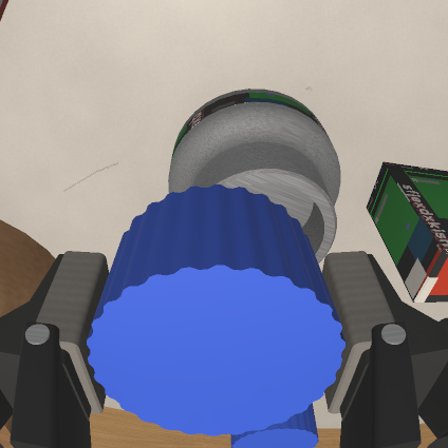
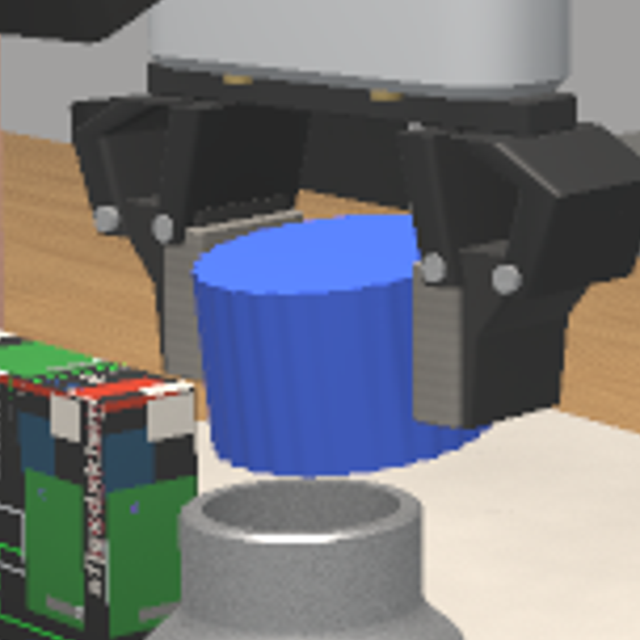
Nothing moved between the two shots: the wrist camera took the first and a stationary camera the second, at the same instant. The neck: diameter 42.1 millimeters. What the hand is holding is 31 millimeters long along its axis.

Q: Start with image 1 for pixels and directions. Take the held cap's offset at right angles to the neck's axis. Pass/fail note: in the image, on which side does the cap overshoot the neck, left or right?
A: Left
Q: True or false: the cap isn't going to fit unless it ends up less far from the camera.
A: False
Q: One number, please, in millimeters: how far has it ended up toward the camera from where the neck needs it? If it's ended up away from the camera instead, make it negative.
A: +1.6 mm
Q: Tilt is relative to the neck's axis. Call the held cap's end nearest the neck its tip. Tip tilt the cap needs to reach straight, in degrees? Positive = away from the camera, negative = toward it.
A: -7°
